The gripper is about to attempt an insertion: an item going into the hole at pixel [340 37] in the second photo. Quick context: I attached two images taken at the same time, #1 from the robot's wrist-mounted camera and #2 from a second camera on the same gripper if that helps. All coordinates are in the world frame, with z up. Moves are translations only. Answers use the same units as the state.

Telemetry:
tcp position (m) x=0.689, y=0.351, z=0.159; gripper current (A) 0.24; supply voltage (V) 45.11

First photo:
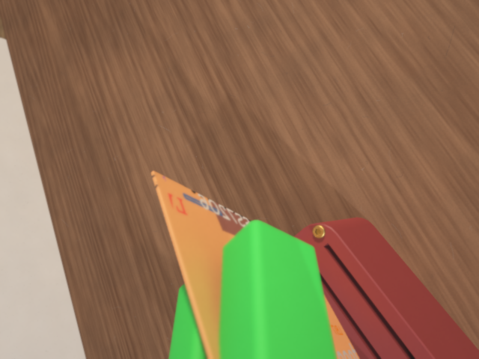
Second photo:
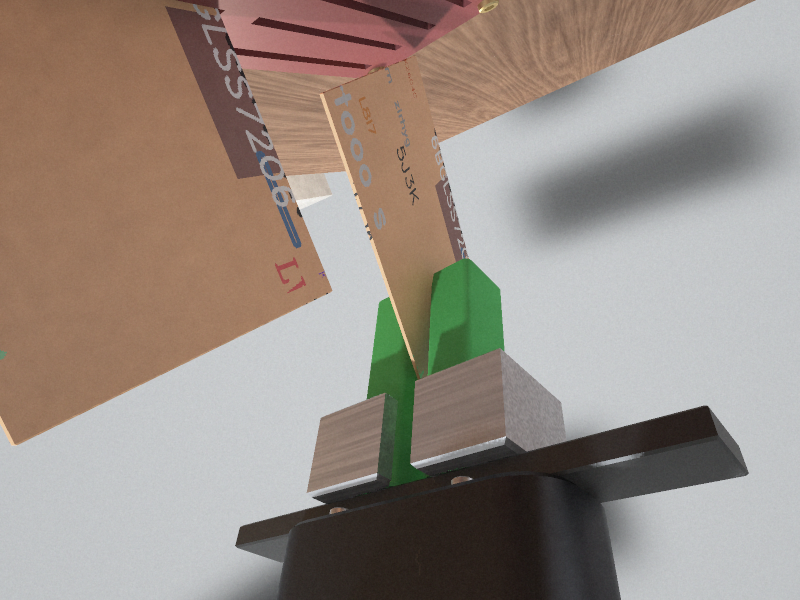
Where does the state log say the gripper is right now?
x=0.689, y=0.351, z=0.159
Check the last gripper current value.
0.24 A
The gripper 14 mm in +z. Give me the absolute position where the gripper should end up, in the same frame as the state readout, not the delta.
x=0.689, y=0.351, z=0.173
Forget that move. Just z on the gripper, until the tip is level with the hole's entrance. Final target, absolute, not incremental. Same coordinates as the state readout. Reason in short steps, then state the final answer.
Now at x=0.689, y=0.351, z=0.159
Move by x=0.000, y=0.000, z=-0.008
x: 0.689 + 0.000 = 0.689
y: 0.351 + 0.000 = 0.351
z: 0.159 - 0.008 = 0.151
=> x=0.689, y=0.351, z=0.151
